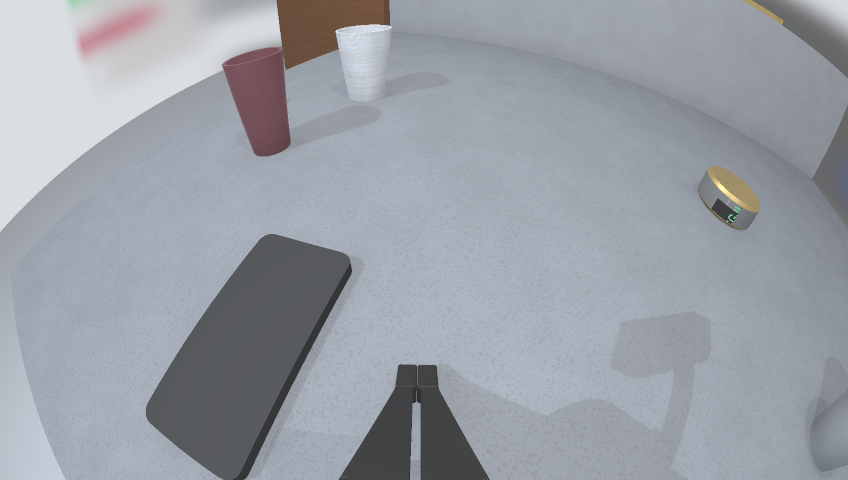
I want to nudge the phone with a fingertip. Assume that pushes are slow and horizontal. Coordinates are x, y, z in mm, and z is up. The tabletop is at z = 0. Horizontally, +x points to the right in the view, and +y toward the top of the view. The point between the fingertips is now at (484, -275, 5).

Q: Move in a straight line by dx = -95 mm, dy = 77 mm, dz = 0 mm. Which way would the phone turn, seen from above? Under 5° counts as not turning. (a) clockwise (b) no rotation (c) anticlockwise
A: c

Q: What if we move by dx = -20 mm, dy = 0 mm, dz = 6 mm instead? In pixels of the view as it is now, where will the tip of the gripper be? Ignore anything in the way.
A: (376, 366)

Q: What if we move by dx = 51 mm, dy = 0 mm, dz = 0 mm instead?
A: (514, 370)

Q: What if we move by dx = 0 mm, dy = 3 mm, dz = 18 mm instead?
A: (417, 352)
